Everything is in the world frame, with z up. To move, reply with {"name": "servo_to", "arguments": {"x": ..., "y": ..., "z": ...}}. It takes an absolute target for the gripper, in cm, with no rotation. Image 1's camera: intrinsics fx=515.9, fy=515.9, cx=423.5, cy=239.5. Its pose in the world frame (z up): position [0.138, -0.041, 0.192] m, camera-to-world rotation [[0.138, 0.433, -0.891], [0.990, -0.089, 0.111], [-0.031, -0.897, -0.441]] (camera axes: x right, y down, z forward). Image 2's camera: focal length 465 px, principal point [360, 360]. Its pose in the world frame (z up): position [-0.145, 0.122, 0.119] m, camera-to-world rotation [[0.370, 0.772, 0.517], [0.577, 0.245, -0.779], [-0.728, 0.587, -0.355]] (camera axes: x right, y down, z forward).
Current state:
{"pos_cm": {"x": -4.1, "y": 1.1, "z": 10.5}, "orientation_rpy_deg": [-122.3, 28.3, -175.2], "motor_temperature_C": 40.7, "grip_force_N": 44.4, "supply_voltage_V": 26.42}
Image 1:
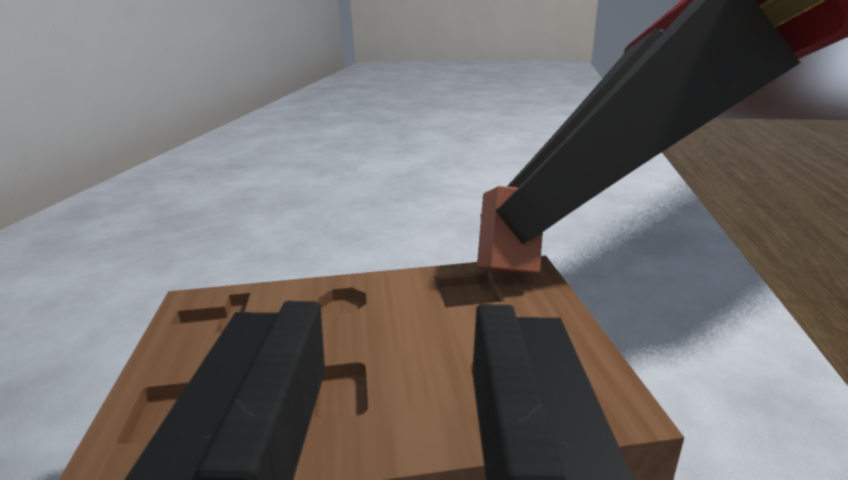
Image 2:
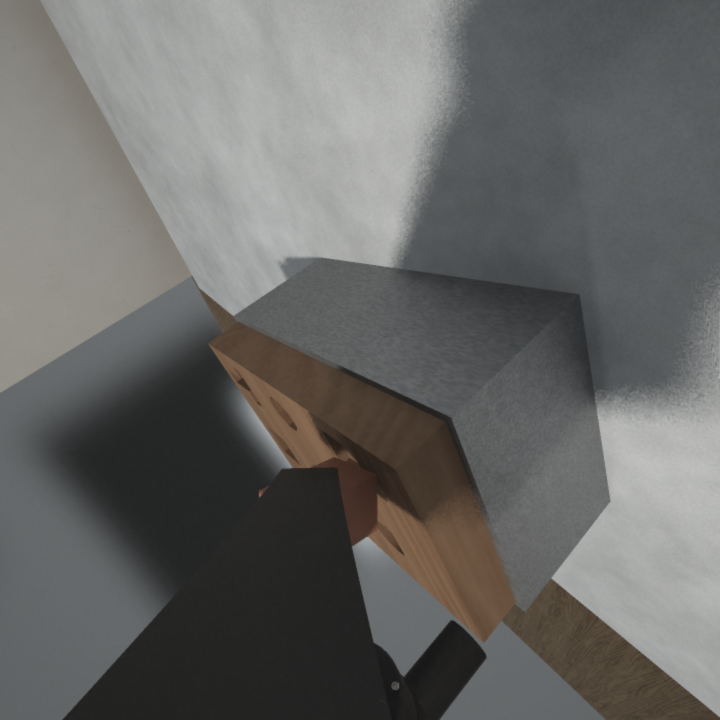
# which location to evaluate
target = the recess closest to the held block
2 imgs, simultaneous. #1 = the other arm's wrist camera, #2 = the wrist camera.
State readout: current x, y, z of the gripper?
{"x": -4.1, "y": 1.1, "z": 10.5}
